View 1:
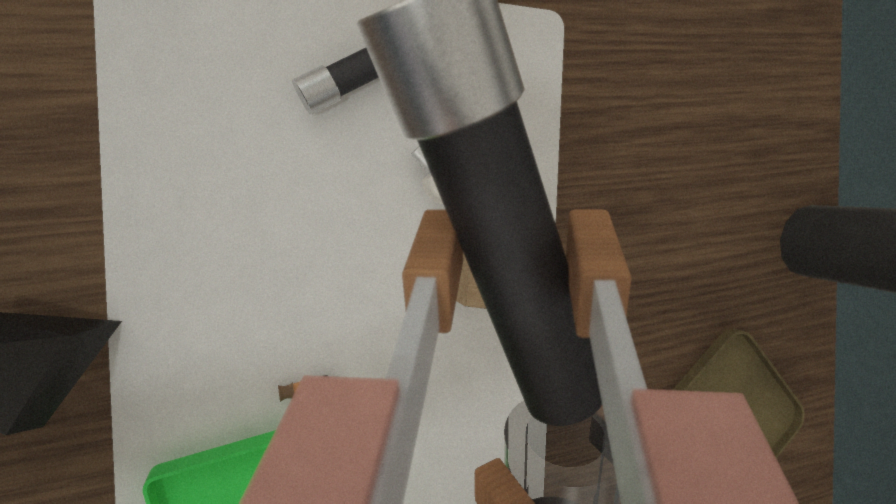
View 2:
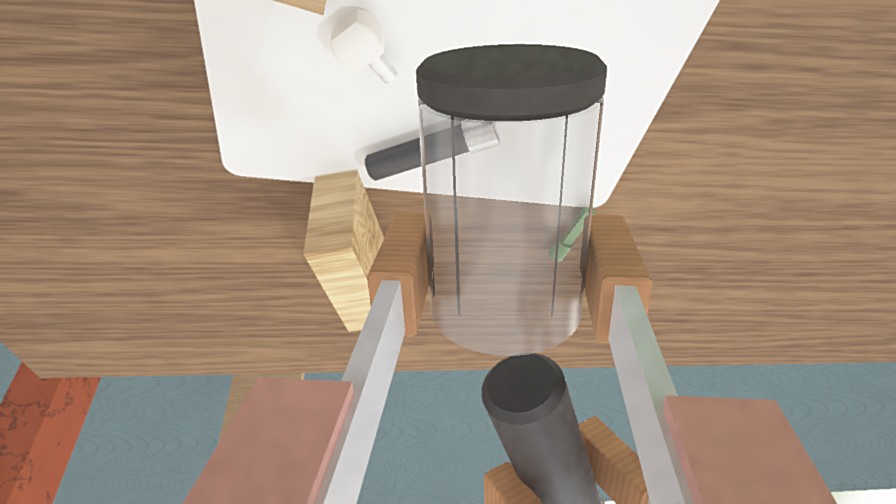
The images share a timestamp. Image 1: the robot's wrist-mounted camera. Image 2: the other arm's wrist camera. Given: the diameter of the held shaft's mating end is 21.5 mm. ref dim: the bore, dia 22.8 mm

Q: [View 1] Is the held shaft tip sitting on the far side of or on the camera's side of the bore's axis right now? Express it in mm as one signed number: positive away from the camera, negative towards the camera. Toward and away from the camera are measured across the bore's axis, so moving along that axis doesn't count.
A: -6.1

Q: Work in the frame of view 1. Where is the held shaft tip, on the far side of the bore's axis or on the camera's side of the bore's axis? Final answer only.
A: Camera's side
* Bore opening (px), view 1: [565, 434]
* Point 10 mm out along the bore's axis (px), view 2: [504, 339]
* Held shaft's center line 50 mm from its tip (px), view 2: [558, 480]
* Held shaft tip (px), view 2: [520, 381]
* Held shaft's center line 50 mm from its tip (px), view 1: [509, 239]
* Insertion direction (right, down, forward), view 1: [0.05, 0.88, 0.48]
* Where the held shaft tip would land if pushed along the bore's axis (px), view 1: [563, 451]
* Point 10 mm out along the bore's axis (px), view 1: [567, 409]
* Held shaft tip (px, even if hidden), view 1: [567, 399]
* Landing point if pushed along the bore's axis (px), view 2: [523, 318]

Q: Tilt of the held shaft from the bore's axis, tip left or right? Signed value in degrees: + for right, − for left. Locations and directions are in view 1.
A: +18

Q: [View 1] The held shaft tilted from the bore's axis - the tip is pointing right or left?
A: Right
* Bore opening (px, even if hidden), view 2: [504, 306]
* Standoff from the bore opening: 19.7 mm

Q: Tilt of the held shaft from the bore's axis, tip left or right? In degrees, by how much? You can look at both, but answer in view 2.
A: Left, 15 deg
